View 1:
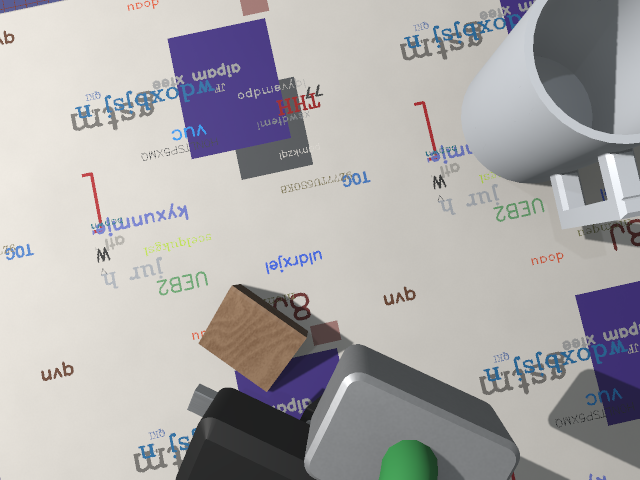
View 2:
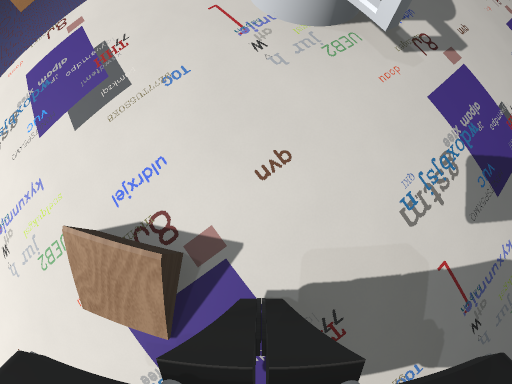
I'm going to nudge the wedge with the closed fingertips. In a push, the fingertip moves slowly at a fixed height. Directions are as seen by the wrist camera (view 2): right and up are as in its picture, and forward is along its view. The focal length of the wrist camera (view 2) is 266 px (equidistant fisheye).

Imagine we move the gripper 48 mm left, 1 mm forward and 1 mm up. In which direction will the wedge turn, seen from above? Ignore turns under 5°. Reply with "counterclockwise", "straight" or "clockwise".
clockwise
